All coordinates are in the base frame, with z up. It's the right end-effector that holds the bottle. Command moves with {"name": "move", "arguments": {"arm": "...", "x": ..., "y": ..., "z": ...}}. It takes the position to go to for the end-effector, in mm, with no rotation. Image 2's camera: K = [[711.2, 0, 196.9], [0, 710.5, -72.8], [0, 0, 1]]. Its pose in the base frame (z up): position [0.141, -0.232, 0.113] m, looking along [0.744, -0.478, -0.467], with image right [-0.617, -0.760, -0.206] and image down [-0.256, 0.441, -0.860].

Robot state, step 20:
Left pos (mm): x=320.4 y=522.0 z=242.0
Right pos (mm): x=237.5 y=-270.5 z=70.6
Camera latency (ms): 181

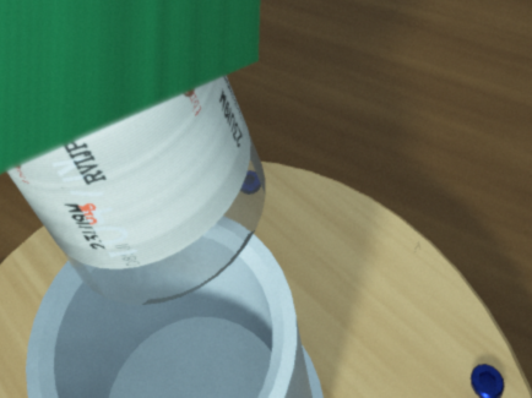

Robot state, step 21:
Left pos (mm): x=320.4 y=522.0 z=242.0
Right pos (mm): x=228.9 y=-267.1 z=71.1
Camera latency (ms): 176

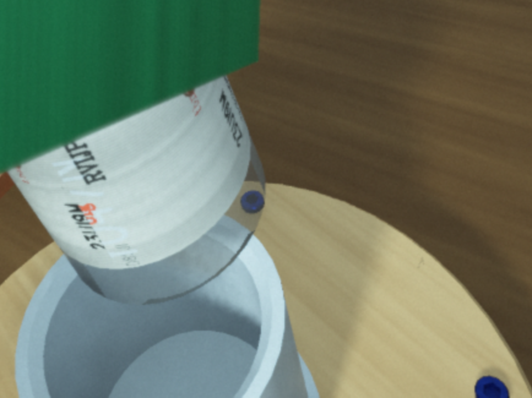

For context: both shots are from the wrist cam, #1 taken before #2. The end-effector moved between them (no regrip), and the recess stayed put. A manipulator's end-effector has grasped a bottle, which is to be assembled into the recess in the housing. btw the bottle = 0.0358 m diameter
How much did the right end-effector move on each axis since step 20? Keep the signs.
x=-8.6 y=3.4 z=0.5
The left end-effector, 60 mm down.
{"name": "move", "arguments": {"arm": "left", "x": 320.4, "y": 522.0, "z": 182.0}}
